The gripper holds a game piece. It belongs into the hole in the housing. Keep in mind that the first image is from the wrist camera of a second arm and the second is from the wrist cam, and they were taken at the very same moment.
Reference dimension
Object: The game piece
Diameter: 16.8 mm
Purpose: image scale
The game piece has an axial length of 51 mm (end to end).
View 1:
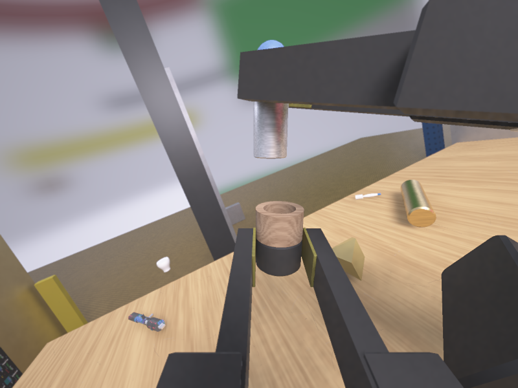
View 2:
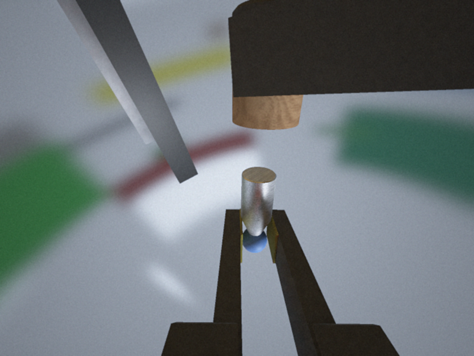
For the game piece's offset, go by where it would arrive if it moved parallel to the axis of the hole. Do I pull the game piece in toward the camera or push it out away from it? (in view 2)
Pull it in toward the camera, 7 mm.

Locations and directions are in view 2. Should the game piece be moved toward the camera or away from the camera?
toward the camera

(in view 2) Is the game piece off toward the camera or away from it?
away

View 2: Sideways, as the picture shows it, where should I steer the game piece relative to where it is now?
Further right

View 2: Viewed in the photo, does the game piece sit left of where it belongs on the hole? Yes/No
Yes
